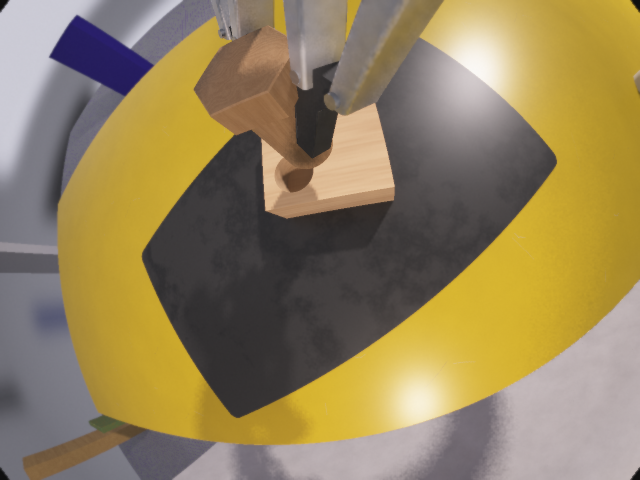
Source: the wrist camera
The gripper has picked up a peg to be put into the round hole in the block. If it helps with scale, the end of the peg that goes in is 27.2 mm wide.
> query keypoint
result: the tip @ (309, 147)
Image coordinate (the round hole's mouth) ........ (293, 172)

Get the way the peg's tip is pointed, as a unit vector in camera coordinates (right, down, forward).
[0.28, 0.06, 0.96]
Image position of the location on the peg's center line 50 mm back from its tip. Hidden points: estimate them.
(267, 96)
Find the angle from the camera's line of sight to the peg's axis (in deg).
31 deg
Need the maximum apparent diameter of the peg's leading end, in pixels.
42 px
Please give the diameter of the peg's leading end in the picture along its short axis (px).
35 px
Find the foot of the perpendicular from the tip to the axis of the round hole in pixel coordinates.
(277, 159)
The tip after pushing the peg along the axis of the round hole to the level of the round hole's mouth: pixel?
(321, 162)
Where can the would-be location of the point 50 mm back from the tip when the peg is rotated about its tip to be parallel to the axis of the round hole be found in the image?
(267, 96)
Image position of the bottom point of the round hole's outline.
(292, 192)
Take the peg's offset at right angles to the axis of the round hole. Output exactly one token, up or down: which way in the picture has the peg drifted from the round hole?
up
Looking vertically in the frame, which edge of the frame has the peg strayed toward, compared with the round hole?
The top edge
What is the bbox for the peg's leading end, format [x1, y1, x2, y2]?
[290, 129, 330, 166]
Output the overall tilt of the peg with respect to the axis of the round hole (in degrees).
0 deg
